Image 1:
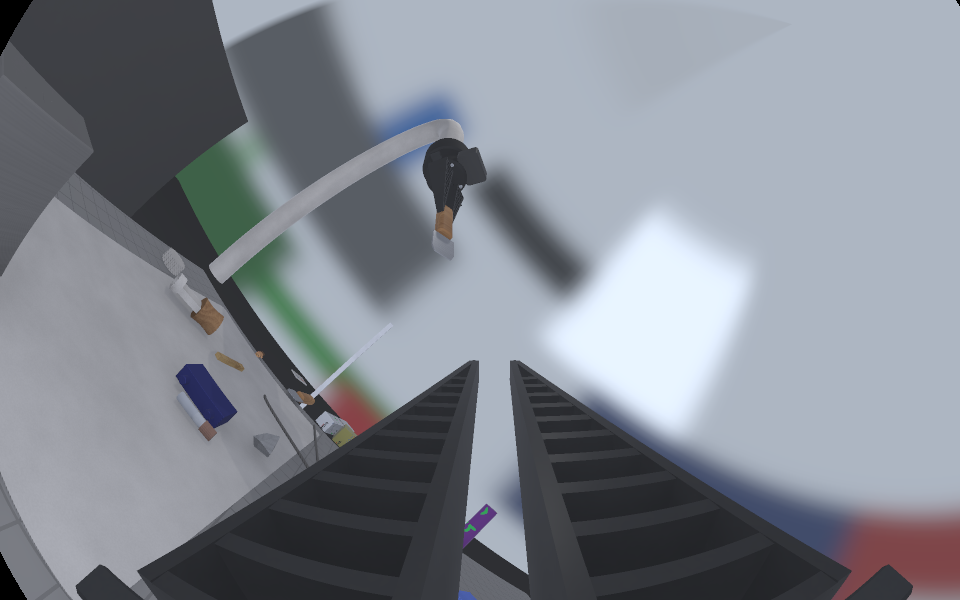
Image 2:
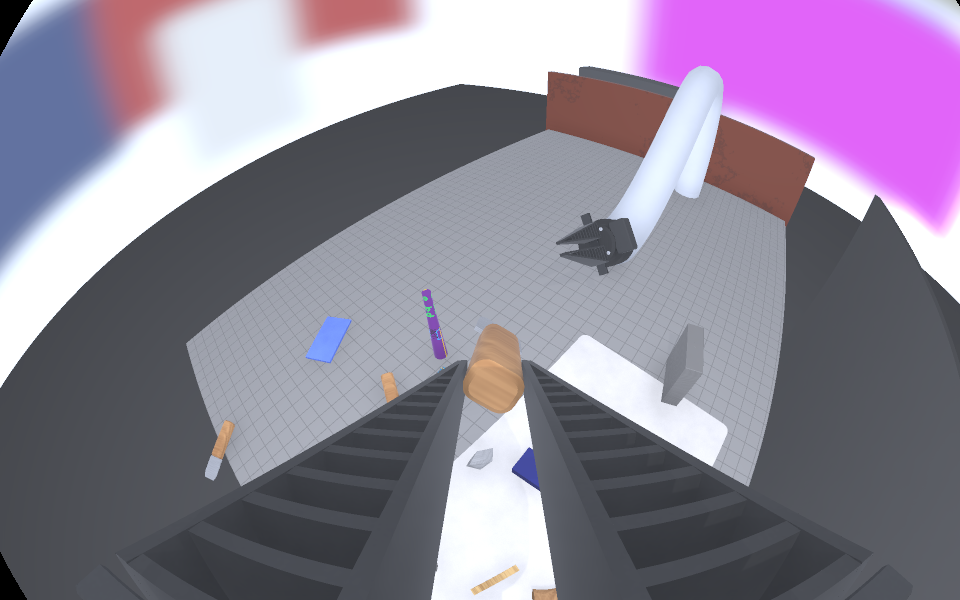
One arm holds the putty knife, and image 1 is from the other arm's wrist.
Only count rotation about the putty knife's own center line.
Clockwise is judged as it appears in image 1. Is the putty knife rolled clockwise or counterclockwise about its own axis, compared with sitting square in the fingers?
Counterclockwise

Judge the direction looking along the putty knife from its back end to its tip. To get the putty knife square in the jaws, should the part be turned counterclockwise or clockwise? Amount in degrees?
Counterclockwise, 31°

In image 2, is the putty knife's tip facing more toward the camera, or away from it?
Away
